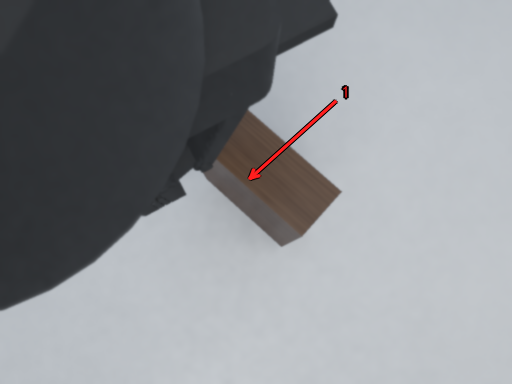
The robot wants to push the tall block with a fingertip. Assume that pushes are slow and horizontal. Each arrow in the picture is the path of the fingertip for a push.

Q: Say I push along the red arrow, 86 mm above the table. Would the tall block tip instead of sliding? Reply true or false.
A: true
